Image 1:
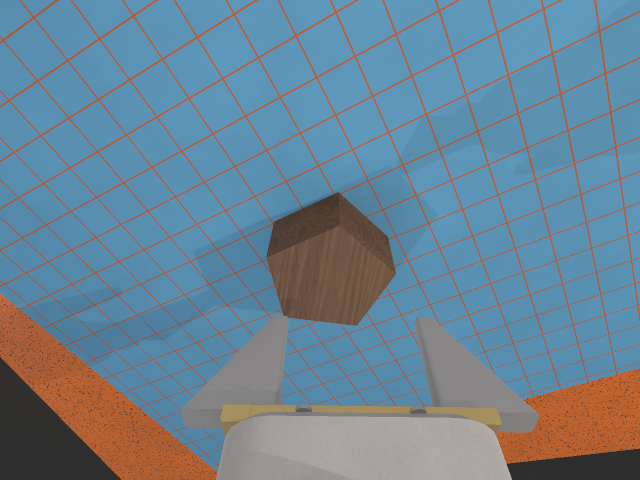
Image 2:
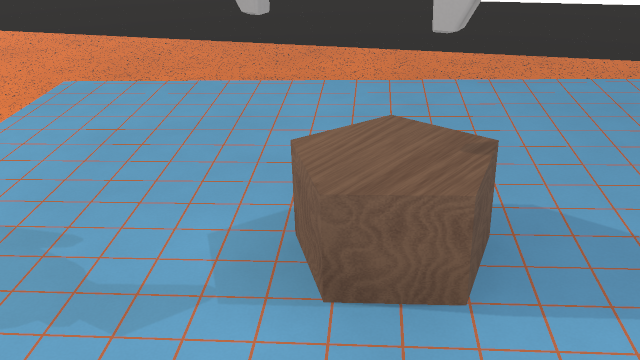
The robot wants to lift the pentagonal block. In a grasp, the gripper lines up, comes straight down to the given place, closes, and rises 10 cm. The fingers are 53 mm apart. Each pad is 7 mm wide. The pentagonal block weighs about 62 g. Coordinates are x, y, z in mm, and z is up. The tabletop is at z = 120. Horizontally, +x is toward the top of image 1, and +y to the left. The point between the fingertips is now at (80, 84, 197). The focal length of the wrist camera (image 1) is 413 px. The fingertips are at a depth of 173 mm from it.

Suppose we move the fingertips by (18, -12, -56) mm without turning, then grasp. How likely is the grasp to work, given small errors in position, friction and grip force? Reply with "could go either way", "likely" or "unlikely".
unlikely

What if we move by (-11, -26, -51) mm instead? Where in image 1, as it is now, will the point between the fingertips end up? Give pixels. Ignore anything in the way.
(394, 268)

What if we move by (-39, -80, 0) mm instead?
(519, 384)

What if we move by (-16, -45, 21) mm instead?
(464, 388)

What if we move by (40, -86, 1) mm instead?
(596, 245)

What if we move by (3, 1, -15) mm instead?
(347, 291)

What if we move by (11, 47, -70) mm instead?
(261, 215)

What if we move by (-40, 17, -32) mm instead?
(314, 333)

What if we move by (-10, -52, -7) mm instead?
(466, 327)
